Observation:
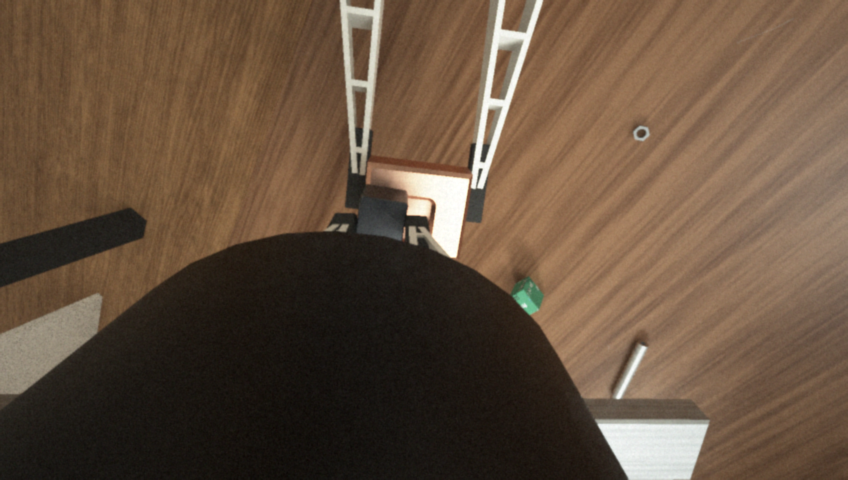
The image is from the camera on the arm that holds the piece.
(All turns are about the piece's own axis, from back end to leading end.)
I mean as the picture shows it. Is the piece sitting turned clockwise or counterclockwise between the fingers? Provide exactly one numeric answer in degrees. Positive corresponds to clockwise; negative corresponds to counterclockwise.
+8

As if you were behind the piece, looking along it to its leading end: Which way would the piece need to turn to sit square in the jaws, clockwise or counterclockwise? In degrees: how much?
8° counterclockwise

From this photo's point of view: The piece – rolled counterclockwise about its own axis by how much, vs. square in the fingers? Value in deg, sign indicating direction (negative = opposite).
-8

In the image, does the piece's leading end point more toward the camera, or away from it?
away
